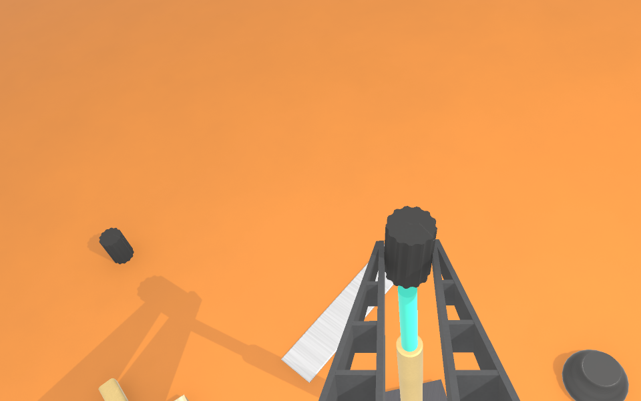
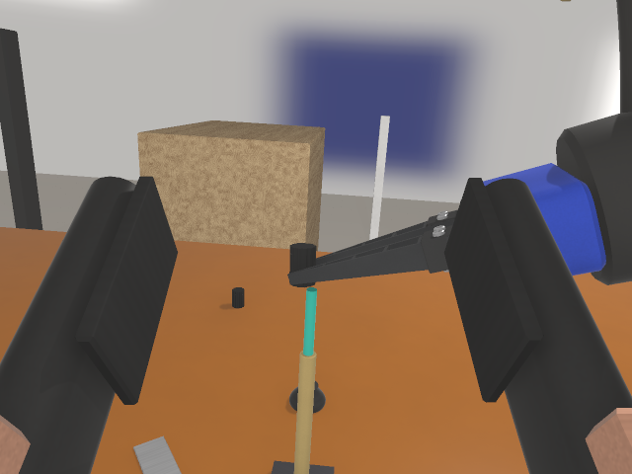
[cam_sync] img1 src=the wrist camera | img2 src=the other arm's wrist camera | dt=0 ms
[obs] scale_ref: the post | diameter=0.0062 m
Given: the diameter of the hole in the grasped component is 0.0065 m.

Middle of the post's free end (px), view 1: (407, 289)
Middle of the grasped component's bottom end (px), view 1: (406, 268)
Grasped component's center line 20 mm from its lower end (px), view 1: (410, 229)
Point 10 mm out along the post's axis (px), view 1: (406, 272)
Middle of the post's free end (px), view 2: (311, 289)
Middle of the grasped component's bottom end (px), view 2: (302, 283)
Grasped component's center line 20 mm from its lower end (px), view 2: (302, 249)
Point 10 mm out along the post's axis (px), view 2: (312, 273)
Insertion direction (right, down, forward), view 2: [-0.06, 0.95, 0.30]
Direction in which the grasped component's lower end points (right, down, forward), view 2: [-0.02, 0.98, 0.20]
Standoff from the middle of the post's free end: 2.6 mm
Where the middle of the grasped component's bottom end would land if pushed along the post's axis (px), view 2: (302, 287)
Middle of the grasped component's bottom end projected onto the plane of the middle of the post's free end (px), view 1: (406, 273)

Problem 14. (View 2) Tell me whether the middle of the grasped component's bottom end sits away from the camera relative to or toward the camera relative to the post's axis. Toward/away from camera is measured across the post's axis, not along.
Away

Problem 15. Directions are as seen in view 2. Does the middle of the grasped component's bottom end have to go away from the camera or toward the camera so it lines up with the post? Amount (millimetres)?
Toward, 1.9 mm

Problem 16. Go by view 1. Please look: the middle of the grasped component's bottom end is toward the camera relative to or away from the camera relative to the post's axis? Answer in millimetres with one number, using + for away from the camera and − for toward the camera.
5.8
